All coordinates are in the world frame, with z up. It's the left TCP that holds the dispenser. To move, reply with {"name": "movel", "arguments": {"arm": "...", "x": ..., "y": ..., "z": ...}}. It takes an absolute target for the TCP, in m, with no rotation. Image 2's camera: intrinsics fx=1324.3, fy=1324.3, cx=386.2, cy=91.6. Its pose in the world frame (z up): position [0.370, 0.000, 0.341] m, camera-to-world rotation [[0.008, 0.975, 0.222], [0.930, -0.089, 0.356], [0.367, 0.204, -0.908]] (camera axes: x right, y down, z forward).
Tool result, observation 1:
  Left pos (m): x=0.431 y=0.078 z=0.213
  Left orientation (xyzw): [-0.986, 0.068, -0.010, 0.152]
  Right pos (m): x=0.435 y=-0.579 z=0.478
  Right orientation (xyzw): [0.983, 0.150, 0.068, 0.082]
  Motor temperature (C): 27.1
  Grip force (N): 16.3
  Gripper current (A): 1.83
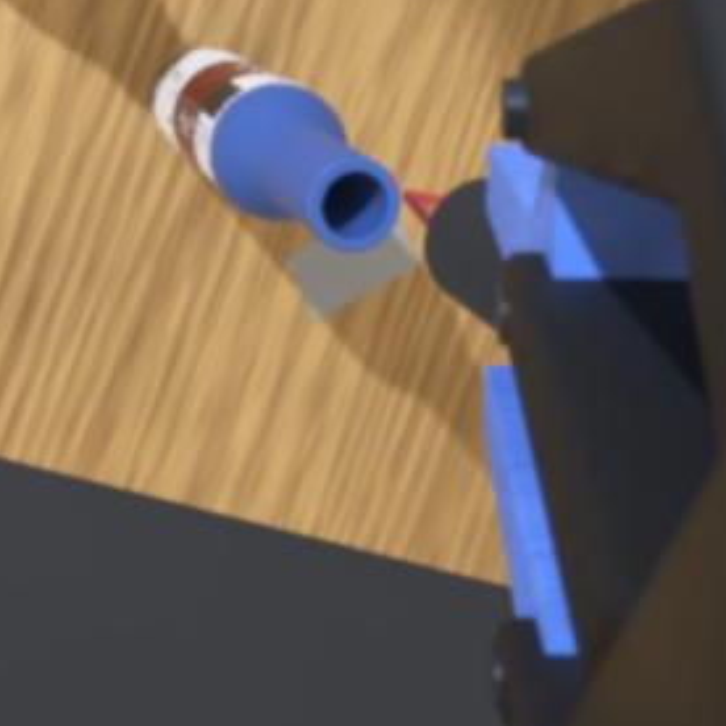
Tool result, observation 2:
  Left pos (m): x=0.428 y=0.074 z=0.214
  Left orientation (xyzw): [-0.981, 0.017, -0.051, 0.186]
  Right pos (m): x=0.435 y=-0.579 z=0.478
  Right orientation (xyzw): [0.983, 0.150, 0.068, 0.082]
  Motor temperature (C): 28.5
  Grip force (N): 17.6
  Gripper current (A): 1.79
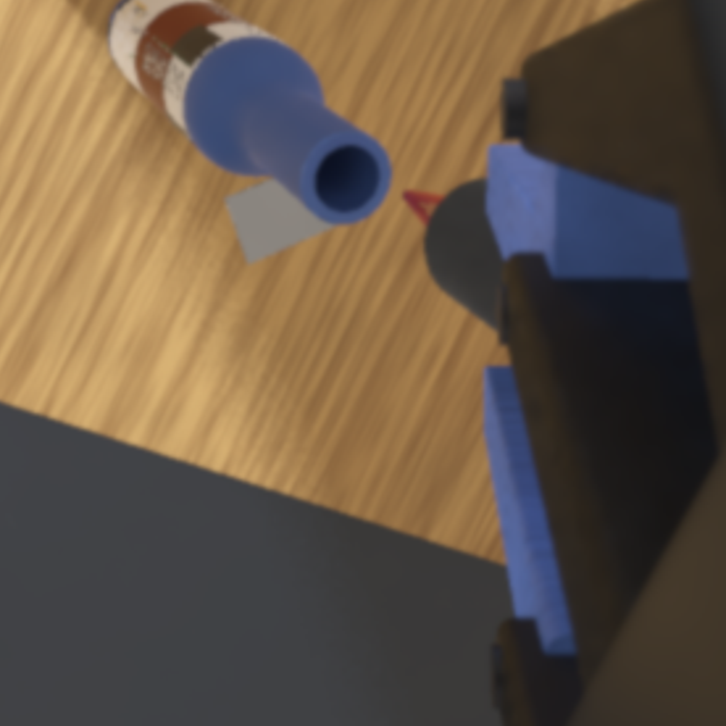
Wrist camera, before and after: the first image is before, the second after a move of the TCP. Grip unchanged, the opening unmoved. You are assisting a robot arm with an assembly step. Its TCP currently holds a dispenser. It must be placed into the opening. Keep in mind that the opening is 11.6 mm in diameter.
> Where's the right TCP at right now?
x=0.435 y=-0.579 z=0.478
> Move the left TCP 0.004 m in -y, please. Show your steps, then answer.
Now at x=0.428 y=0.074 z=0.214
Move by x=0.000 y=-0.004 z=0.000
x: 0.428 + 0.000 = 0.428
y: 0.074 - 0.004 = 0.070
z: 0.214 + 0.000 = 0.214
Final answer: {"name": "movel", "arguments": {"arm": "left", "x": 0.428, "y": 0.070, "z": 0.214}}
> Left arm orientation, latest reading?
[-0.981, 0.017, -0.051, 0.186]
